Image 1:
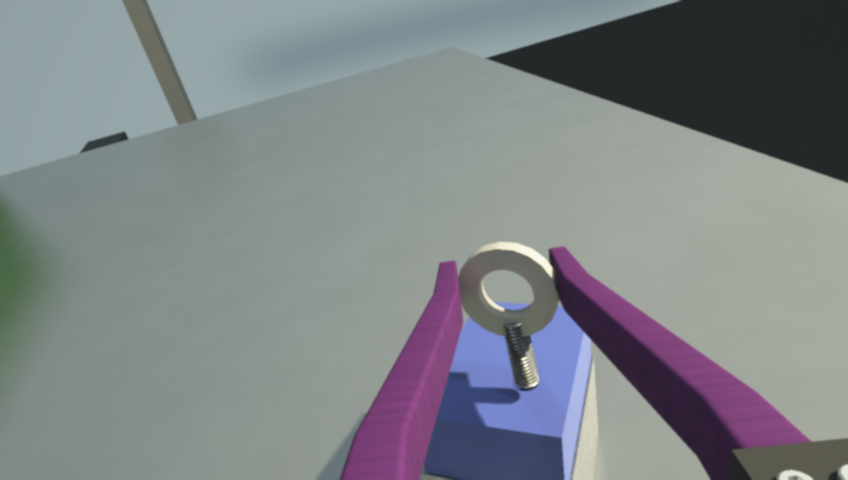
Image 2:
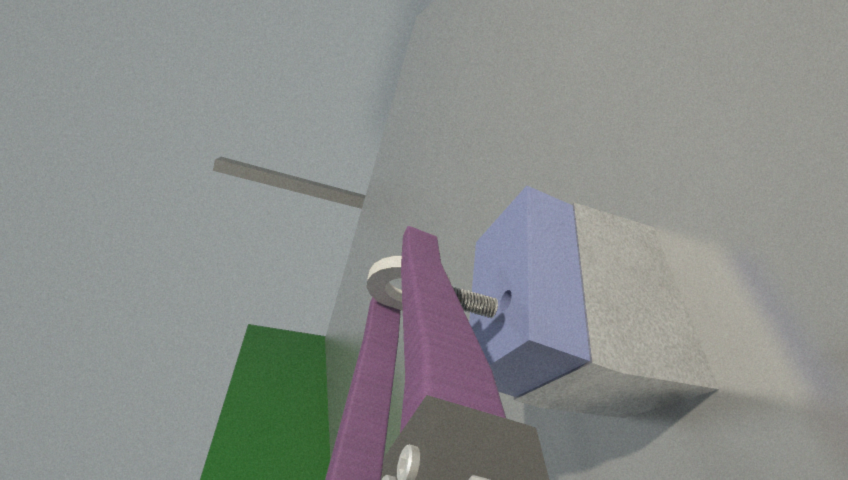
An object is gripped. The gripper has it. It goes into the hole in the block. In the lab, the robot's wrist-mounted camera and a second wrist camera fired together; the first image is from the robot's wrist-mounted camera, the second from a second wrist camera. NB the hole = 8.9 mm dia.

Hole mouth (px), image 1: (524, 382)
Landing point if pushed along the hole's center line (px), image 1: (528, 397)
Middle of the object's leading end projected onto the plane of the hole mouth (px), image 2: (508, 313)
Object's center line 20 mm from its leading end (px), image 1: (515, 327)
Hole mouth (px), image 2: (505, 300)
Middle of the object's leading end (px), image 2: (494, 308)
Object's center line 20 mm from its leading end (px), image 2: (443, 294)
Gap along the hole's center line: 6.4 mm
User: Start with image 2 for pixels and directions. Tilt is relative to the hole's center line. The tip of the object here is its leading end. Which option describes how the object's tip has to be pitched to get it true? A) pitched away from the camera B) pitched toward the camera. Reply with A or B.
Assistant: A
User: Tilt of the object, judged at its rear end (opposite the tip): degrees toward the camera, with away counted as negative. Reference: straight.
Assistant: -3°
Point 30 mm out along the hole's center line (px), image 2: (435, 275)
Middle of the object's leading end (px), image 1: (527, 380)
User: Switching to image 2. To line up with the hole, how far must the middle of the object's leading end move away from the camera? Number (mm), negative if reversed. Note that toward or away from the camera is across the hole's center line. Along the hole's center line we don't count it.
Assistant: 6.2
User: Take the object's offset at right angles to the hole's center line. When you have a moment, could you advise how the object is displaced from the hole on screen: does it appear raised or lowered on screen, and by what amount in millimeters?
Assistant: Lowered, 4.3 mm
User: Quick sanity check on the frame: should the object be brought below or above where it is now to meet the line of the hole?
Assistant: Above
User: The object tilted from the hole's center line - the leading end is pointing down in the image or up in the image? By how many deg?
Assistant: 4° up
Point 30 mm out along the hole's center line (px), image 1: (517, 304)
